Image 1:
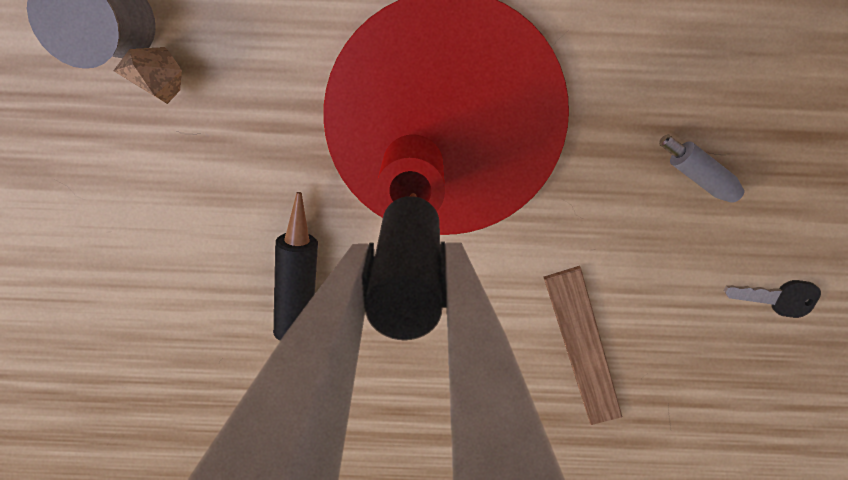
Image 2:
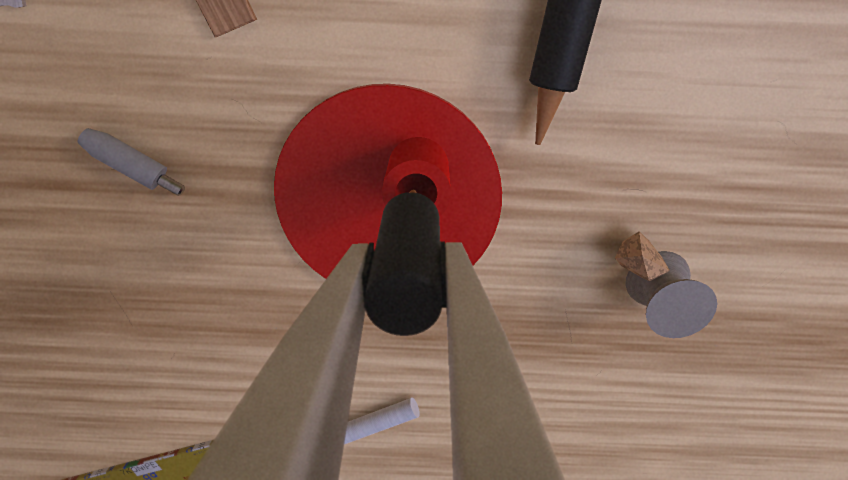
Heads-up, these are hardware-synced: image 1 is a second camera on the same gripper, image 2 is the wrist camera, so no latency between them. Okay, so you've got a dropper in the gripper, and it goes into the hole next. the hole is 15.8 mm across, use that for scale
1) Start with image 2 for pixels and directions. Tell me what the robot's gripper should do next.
It's lined up and straight, so push it straight in.
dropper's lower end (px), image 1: (413, 195)
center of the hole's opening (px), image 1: (410, 191)
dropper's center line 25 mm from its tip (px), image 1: (410, 223)
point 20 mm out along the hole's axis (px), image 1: (408, 212)
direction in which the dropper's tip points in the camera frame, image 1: [0.01, -0.45, 0.90]
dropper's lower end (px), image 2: (413, 192)
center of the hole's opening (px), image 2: (416, 193)
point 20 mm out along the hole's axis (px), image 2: (414, 214)
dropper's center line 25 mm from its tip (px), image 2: (410, 220)
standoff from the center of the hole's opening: 2.0 mm
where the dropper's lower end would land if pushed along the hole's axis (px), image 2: (413, 190)
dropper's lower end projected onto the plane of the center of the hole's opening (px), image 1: (413, 193)
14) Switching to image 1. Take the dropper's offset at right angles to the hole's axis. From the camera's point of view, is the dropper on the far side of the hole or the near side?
The far side
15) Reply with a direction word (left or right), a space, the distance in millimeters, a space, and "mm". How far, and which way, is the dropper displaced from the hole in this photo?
right 1.2 mm
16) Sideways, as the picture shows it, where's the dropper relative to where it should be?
Too far right
